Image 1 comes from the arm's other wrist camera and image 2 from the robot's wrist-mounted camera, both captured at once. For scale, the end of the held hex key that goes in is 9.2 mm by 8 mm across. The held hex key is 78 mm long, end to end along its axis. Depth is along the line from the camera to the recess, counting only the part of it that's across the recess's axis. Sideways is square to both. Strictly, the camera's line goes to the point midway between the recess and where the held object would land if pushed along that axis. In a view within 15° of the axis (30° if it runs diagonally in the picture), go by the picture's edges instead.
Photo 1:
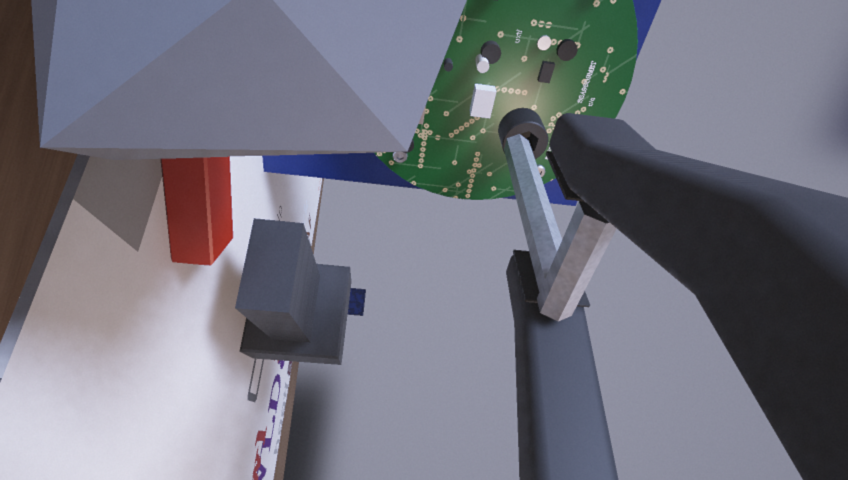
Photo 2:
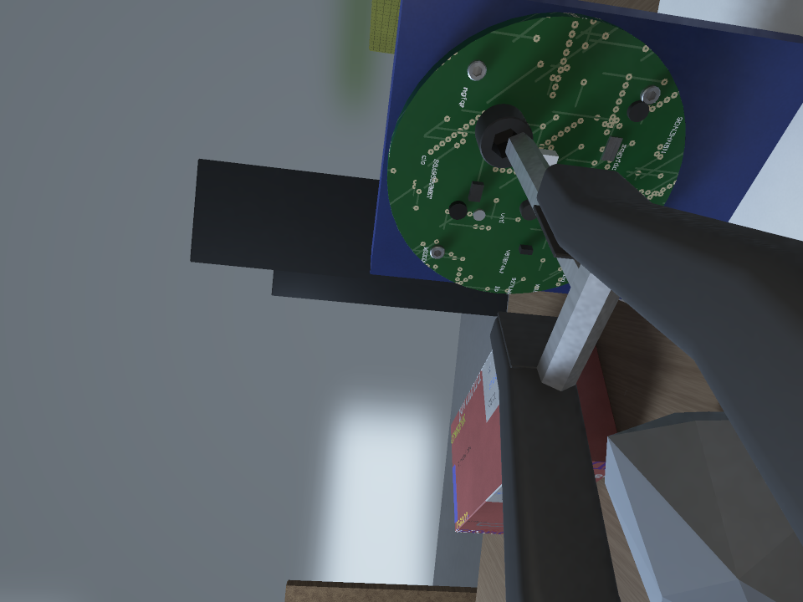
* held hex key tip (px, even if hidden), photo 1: [515, 144]
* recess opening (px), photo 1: [525, 143]
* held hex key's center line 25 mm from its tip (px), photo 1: [527, 182]
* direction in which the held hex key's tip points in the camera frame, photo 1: [0.01, -0.65, 0.76]
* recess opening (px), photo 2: [506, 143]
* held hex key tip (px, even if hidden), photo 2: [518, 145]
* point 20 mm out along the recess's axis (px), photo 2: [518, 171]
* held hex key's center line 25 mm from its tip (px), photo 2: [538, 180]
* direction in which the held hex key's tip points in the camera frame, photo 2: [-0.03, -0.62, 0.78]
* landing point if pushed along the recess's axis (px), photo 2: [518, 144]
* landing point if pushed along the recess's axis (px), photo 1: [515, 142]
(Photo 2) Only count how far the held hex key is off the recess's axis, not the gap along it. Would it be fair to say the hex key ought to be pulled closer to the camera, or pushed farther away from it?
pulled
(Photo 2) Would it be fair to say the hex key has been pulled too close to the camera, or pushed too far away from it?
pushed
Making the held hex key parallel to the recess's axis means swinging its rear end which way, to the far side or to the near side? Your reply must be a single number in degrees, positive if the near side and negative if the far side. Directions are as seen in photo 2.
-1
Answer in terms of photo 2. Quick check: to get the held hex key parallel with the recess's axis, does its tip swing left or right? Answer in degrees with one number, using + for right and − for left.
+1
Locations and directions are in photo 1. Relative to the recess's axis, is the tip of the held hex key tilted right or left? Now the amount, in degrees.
1 deg right
